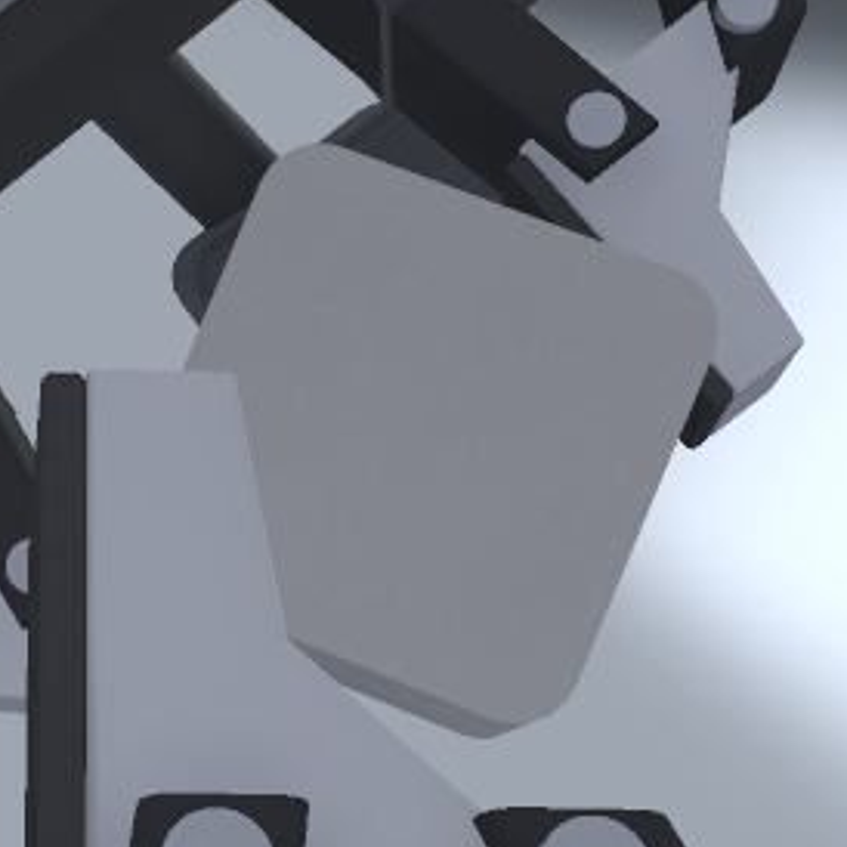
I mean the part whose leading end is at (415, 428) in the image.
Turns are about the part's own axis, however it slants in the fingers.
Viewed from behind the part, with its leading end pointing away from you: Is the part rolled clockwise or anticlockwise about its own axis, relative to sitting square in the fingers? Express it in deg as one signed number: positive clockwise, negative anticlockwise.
+29.2

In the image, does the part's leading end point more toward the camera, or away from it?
Toward
